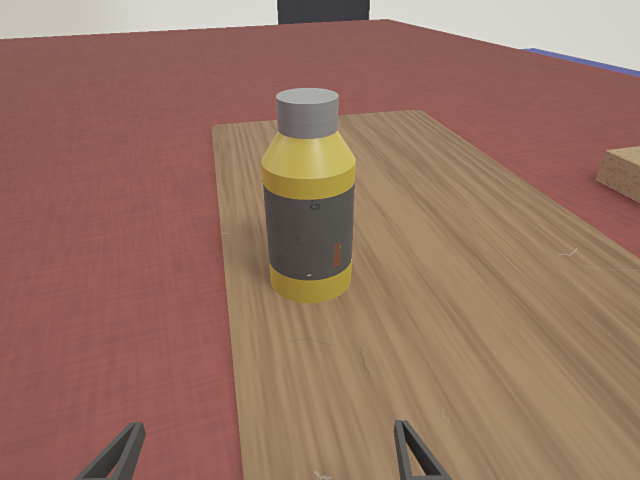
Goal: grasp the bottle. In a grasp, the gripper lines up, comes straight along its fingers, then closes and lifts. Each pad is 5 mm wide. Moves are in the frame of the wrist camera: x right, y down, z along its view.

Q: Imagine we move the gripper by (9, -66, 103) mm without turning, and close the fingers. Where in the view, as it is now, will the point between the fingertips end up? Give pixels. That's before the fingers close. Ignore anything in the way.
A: (309, 211)

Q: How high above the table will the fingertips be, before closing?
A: 45 mm

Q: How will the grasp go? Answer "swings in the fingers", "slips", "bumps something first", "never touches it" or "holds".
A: holds

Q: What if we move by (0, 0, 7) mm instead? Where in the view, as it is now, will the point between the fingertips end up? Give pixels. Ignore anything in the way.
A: (271, 417)

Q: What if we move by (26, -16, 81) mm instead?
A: (346, 317)

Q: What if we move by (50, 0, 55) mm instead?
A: (409, 369)

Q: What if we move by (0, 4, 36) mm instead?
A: (280, 397)
